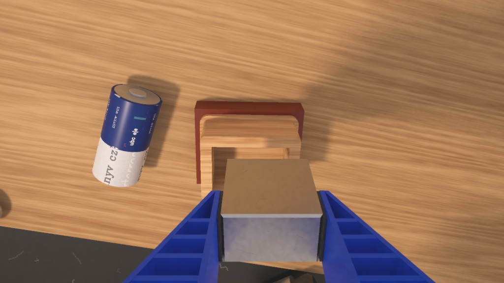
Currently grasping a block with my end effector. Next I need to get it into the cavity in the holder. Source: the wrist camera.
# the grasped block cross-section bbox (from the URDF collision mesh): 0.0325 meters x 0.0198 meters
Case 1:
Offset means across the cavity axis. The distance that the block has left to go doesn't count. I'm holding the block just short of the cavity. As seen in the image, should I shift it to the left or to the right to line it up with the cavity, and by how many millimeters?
To the left, 7.3 mm
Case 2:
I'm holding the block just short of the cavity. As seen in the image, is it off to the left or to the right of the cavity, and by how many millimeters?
To the right, 7.3 mm
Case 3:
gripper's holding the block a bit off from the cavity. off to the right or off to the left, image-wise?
to the right
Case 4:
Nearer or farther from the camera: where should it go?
farther
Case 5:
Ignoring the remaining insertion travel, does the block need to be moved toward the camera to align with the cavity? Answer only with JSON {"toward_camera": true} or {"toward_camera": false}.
{"toward_camera": false}
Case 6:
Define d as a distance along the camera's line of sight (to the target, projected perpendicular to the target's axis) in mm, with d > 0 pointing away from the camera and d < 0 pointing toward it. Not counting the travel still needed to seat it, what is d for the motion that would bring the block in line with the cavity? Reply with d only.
10.7
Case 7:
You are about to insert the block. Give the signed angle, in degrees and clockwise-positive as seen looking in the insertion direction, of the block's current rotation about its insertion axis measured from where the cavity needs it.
-1.9°
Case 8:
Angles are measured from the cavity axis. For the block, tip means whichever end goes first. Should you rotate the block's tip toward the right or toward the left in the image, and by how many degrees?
Toward the left, 2.2°
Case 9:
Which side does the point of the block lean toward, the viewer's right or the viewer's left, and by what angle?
The viewer's right, 2.2°
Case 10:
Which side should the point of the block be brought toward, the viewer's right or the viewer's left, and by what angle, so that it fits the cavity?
The viewer's left, 2.2°
